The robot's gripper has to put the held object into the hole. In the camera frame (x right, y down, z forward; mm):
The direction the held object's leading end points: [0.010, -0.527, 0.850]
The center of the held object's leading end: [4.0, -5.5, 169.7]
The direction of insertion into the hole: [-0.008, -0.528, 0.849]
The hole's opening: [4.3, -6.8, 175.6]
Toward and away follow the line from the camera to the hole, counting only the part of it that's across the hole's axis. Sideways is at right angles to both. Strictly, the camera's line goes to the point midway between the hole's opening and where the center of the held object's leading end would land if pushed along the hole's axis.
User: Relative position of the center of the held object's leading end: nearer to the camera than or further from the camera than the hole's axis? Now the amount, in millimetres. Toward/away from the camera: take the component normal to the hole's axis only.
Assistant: 1.9 mm nearer
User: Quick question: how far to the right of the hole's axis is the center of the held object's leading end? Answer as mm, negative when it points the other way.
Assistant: -0.3
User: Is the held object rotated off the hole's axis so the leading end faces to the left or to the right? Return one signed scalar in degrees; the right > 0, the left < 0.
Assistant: 1.0
